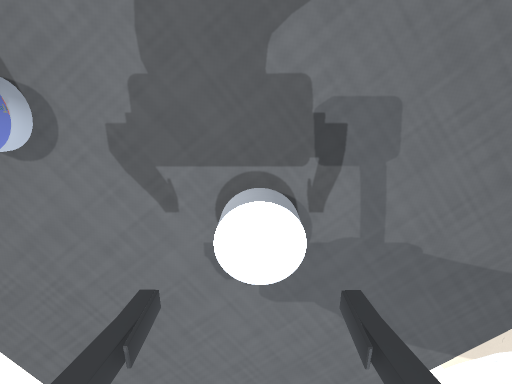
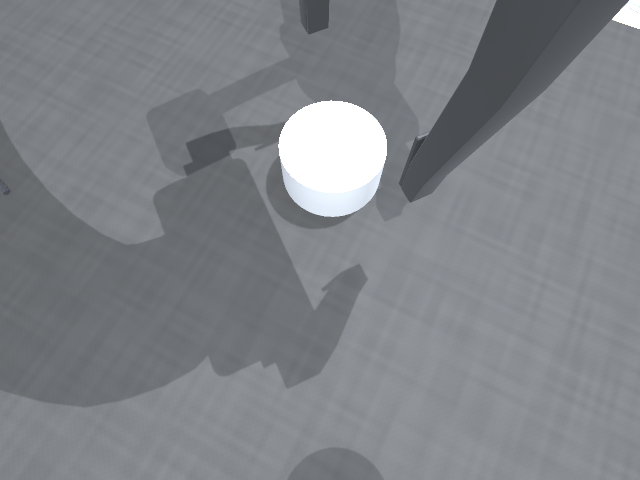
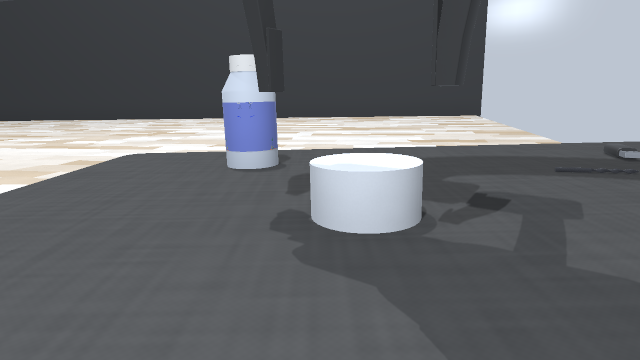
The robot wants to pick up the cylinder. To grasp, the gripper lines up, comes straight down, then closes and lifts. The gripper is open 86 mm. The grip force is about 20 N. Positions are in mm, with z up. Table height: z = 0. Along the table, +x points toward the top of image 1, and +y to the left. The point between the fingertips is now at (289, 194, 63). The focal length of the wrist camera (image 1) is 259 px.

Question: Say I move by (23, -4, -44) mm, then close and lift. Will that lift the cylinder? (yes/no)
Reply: yes
